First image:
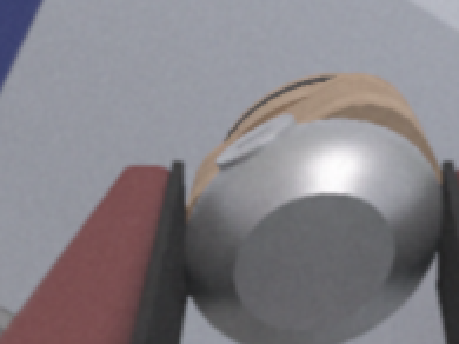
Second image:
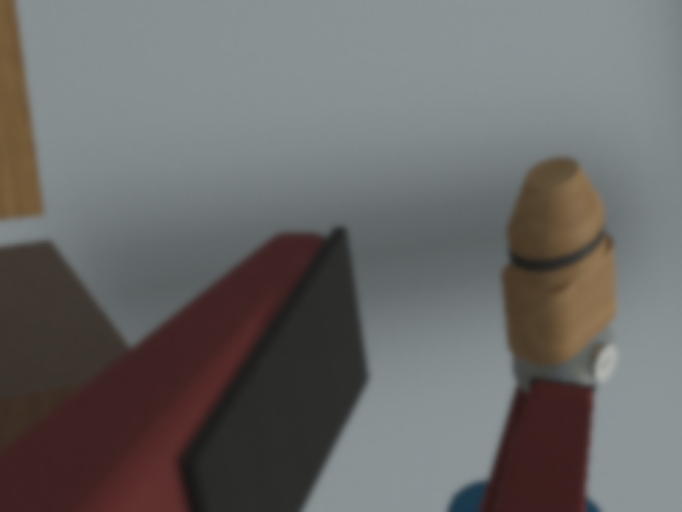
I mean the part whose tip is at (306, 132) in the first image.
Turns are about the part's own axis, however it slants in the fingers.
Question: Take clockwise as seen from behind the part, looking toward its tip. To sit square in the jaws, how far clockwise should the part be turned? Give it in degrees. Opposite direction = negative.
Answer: 31

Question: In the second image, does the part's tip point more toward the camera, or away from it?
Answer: Toward
